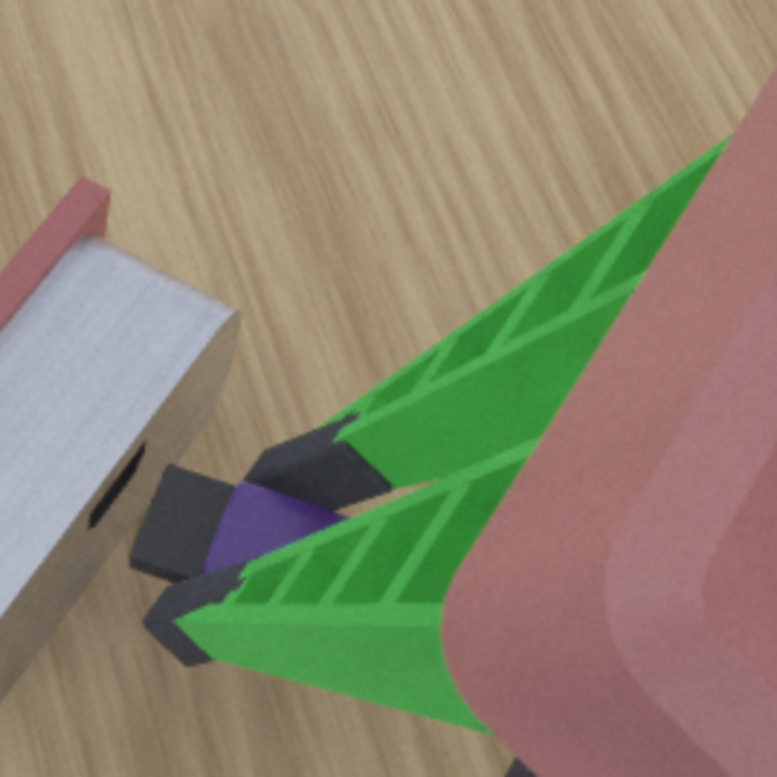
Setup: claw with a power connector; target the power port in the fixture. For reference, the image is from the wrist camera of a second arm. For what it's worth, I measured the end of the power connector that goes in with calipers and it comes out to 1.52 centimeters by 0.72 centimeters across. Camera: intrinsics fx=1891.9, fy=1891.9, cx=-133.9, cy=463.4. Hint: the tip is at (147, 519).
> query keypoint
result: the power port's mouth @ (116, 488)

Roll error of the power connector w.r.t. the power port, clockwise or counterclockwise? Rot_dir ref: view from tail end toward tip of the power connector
Counterclockwise
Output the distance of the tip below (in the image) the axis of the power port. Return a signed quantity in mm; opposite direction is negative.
+1.6
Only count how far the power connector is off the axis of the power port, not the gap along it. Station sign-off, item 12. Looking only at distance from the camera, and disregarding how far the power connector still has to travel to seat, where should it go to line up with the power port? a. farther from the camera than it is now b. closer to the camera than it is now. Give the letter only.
a
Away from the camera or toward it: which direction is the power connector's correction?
Away from the camera.
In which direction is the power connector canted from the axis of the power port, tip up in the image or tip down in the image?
Down
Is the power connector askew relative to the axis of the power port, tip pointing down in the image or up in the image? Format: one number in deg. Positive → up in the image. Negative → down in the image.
-11
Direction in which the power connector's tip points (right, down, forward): [-0.90, -0.32, 0.28]
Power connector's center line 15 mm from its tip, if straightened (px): (241, 573)
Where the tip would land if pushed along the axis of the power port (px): (105, 494)
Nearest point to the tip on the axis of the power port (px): (158, 512)
